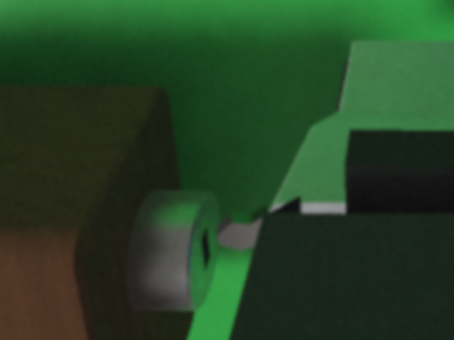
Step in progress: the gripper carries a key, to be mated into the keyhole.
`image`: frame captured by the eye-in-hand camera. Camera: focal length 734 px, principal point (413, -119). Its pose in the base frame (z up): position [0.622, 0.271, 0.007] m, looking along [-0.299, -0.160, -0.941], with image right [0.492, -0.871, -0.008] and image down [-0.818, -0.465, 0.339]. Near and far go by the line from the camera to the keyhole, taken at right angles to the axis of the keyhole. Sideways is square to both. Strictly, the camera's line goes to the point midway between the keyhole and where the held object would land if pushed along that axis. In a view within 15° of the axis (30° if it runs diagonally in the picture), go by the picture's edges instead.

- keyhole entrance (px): (205, 249)
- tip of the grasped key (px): (218, 234)
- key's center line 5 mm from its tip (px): (247, 226)
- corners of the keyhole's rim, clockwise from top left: (206, 225), (210, 256), (204, 273), (200, 240)
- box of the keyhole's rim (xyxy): [200, 225, 210, 273]
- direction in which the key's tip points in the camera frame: [-0.97, 0.24, -0.10]
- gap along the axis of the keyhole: 2.8 mm
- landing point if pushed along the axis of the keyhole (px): (202, 234)
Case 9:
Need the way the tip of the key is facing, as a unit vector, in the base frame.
[-0.64, 0.75, 0.18]
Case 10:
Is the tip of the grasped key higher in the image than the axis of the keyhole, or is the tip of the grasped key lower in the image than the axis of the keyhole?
higher
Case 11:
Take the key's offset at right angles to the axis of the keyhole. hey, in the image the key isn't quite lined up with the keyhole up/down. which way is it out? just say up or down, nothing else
up
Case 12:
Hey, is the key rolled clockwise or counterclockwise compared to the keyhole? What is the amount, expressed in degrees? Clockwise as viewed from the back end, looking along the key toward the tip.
clockwise, 2 deg
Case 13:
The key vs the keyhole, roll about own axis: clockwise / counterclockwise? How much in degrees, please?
clockwise, 2 deg
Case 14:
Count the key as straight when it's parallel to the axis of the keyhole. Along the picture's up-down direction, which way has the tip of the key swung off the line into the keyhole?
Downward
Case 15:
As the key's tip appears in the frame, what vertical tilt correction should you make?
Tip tilted up
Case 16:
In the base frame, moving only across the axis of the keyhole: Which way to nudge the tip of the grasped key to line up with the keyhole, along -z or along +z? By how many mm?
-z, 0.4 mm
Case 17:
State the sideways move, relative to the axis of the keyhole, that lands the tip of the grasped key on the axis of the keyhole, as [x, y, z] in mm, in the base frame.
[-3.2, -1.8, -0.4]
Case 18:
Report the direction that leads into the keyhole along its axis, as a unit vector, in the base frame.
[-0.49, 0.87, 0.00]
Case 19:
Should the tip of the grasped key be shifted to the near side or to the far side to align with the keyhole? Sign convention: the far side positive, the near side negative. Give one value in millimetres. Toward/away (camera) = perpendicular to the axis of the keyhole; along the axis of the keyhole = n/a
2.9
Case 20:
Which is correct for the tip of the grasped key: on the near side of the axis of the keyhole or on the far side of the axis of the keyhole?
near side
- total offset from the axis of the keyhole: 3.7 mm
